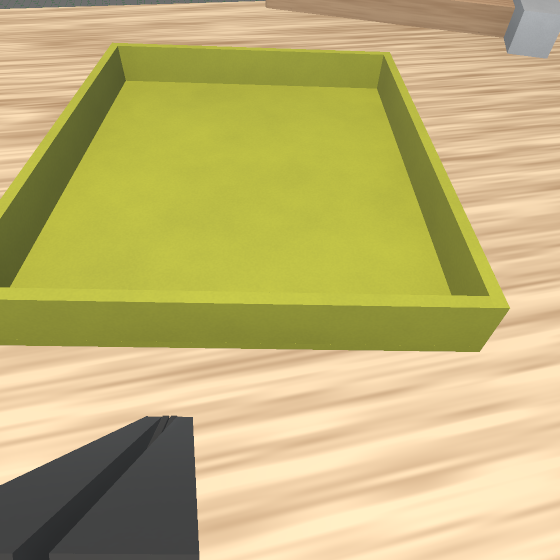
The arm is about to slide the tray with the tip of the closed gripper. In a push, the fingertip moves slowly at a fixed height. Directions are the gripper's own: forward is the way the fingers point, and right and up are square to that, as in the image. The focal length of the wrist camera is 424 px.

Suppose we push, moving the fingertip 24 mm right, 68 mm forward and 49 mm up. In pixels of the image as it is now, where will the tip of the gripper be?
[279, 194]

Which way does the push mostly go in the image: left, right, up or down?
up

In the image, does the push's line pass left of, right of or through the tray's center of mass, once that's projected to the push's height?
Right of it

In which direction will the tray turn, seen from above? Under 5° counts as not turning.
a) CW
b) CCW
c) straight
b

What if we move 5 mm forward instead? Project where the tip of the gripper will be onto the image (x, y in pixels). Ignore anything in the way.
[175, 412]

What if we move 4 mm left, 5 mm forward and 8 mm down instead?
[158, 443]

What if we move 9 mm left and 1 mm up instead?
[131, 418]

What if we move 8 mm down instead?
[171, 456]

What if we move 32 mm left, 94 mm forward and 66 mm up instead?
[140, 148]
